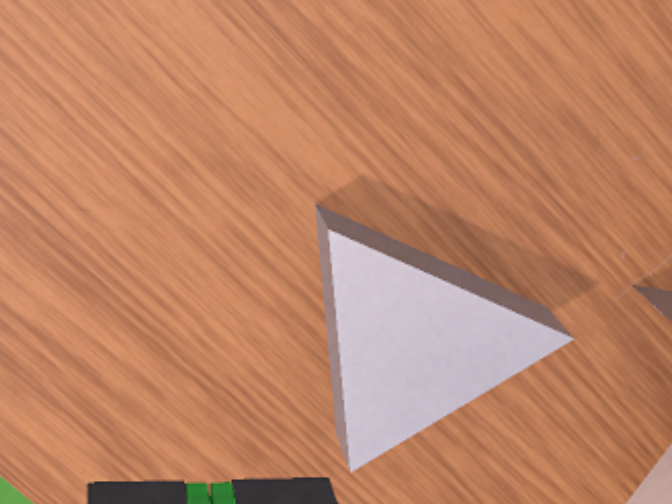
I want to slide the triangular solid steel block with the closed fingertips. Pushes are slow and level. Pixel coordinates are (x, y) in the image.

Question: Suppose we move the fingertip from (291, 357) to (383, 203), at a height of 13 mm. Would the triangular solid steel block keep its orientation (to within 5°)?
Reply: No.
